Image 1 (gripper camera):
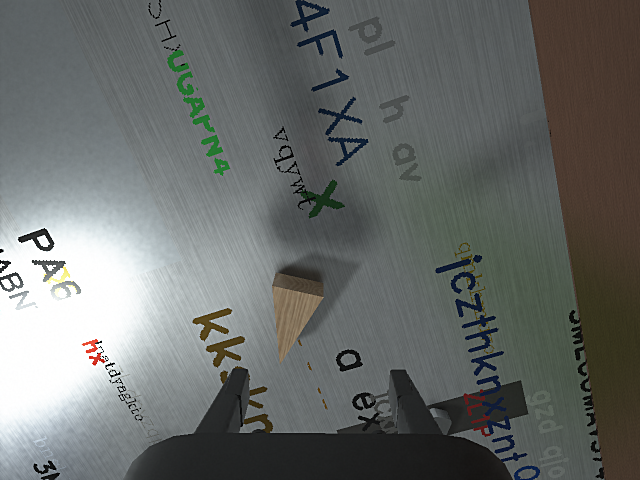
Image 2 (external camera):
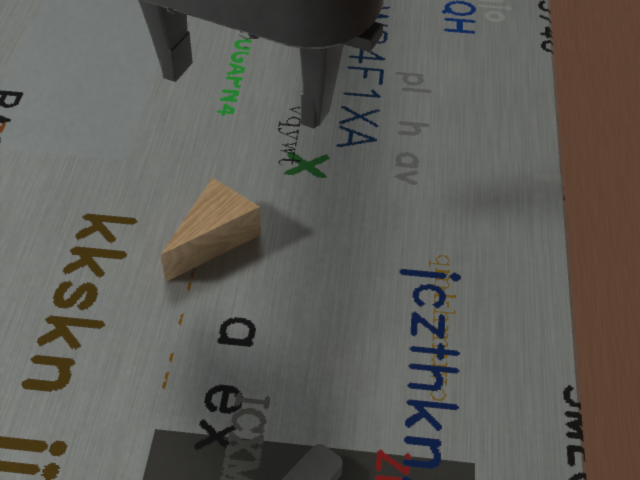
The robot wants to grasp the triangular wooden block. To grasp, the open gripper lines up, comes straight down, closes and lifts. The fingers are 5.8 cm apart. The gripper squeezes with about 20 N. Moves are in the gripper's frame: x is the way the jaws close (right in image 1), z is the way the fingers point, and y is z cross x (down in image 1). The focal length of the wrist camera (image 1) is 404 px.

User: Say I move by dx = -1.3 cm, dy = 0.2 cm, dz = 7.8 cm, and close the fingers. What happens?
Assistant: It's held firmly, and lifts cleanly.

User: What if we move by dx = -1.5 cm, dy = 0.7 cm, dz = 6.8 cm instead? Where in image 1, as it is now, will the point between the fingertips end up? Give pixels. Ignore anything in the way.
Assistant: [293, 317]

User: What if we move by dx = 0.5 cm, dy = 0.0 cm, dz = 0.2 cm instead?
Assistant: [330, 381]
